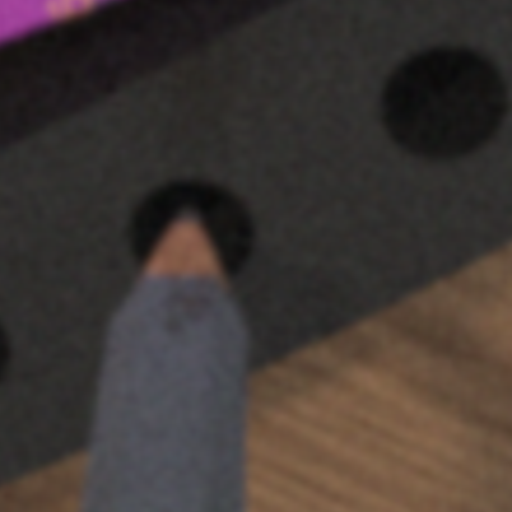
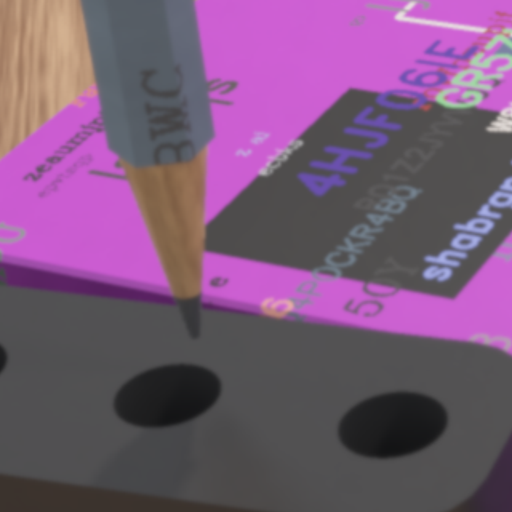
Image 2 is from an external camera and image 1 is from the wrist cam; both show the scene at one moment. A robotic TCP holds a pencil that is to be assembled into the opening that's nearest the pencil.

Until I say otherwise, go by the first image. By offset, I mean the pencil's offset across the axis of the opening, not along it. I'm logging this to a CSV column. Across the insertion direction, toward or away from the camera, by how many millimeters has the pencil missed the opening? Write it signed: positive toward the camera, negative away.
4
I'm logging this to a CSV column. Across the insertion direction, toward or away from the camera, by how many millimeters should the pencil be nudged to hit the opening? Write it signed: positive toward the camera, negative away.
-4
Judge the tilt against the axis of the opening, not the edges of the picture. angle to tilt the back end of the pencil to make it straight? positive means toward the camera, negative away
-3°
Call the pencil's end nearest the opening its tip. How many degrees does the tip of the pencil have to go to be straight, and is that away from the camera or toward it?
3°, toward the camera
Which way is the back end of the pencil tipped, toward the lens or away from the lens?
Toward the lens
